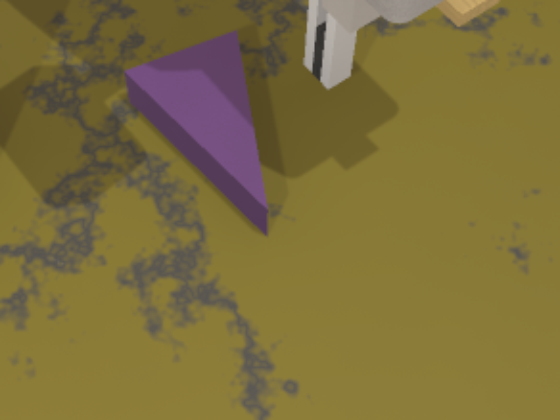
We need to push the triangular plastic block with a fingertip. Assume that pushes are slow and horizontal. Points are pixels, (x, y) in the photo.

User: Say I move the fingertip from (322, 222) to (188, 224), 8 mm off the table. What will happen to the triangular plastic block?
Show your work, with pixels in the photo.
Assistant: In the photo, it goes mostly left.
The center of mass is at (209, 115).
The push's line passes below the center of mass.
Pushing left, below the center of mass, turns it clockwise.
Answer: It slides, and turns clockwise by about 35° (seen from above).
